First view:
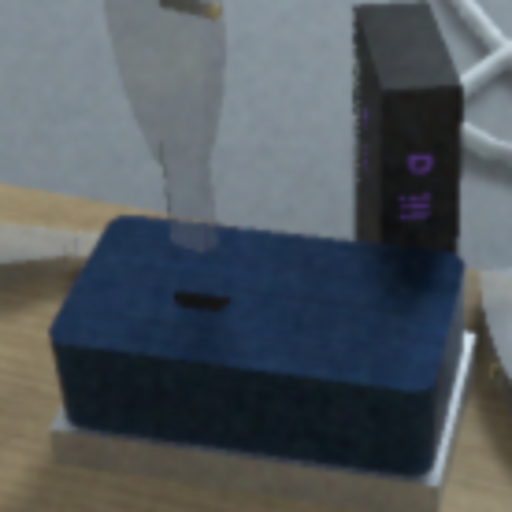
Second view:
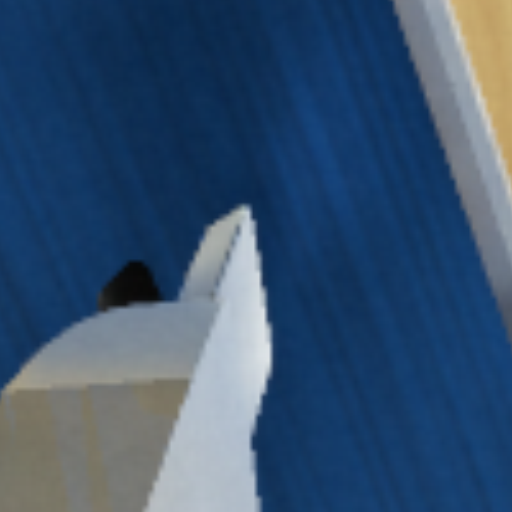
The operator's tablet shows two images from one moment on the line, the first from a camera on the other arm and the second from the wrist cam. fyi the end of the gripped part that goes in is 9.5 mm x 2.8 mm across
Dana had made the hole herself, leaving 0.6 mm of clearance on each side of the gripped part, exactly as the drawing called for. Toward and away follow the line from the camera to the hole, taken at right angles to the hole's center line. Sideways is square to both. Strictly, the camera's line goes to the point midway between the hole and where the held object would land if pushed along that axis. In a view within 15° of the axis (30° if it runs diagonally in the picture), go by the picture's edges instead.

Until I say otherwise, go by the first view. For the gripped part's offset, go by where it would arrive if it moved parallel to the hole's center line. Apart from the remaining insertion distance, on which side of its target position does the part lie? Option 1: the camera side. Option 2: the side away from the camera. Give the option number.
2

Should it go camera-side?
Yes.

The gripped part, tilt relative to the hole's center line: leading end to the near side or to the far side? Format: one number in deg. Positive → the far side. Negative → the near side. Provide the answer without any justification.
0.0

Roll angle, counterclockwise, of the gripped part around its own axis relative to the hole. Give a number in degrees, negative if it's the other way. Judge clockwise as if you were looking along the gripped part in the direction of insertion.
-13.4

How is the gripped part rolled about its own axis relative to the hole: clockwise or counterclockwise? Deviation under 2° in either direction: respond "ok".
clockwise
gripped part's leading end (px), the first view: (192,244)
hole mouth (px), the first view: (201,301)
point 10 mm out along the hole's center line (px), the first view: (195,258)
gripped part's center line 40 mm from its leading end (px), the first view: (169,53)
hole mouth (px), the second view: (148,346)
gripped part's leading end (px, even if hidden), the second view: (238,284)
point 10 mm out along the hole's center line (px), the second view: (126,398)
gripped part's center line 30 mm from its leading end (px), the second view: (178,457)
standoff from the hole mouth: 6 mm
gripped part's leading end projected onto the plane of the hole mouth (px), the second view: (248,256)
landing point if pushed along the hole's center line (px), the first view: (195,270)
